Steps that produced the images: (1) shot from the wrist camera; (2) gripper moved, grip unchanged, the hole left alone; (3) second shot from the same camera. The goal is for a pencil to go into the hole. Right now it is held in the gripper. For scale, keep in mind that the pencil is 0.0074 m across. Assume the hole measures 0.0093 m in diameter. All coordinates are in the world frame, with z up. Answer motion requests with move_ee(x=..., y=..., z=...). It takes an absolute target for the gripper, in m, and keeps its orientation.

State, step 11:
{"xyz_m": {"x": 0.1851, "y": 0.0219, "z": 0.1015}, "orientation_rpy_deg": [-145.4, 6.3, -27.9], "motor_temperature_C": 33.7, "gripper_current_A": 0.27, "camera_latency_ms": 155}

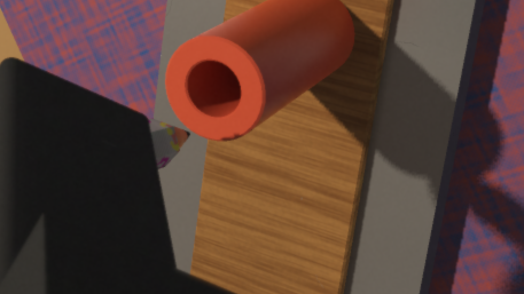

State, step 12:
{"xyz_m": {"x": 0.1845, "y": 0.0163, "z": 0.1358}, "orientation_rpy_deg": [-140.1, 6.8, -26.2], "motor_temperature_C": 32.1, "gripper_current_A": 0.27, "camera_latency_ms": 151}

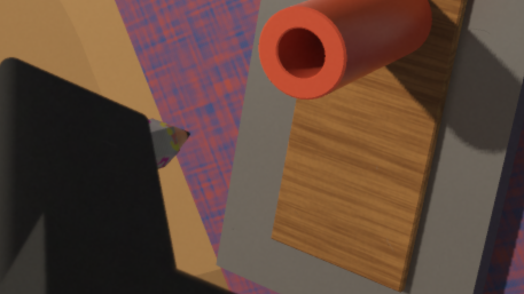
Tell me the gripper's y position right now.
0.0163

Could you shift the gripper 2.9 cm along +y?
move_ee(x=0.1845, y=0.0453, z=0.1358)

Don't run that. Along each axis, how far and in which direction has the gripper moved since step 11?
{"x": -0.0006, "y": -0.0056, "z": 0.0343}

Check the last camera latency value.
151 ms

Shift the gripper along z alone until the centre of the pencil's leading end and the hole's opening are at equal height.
move_ee(x=0.1845, y=0.0163, z=0.0953)
